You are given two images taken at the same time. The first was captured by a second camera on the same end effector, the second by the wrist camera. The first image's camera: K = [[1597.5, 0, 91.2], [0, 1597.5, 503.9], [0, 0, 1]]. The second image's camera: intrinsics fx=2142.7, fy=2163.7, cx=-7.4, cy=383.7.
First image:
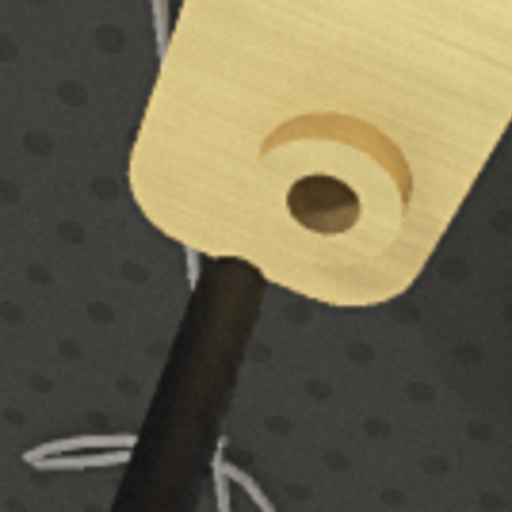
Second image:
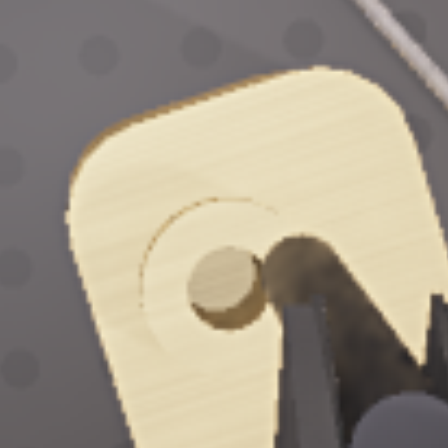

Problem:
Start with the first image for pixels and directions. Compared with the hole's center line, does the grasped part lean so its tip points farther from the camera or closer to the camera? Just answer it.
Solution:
Farther

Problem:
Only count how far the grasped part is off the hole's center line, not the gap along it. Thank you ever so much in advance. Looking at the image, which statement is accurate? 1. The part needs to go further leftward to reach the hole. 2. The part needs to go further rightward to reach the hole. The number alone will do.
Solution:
2

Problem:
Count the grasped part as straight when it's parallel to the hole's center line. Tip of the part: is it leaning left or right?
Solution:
Left.

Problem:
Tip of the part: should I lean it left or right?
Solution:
Right.

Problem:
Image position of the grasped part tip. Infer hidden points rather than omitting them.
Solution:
[232, 284]

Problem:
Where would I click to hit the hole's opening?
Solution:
[323, 204]

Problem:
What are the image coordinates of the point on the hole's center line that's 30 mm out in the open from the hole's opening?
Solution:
[259, 382]

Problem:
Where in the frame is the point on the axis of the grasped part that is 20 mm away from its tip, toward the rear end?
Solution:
[191, 401]

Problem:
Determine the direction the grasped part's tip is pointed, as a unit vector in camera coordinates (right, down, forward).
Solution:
[0.27, -0.70, 0.66]

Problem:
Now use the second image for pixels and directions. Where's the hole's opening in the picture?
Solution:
[229, 288]

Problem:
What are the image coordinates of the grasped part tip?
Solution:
[301, 274]

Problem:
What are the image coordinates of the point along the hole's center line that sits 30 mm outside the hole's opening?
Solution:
[252, 317]

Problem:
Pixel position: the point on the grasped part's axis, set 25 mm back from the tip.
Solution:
[331, 324]

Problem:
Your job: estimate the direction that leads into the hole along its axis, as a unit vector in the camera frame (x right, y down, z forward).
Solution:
[0.04, -0.13, 0.99]

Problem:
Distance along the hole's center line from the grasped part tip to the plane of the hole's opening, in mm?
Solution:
17 mm

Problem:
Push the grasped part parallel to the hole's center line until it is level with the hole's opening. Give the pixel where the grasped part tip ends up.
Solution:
[284, 261]

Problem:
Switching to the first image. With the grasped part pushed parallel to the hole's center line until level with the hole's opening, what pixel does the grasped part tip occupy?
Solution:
[270, 189]

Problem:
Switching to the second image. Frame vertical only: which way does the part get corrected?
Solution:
Toward the bottom

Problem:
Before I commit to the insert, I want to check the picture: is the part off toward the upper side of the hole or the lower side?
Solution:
It's off toward the upper side in the picture.
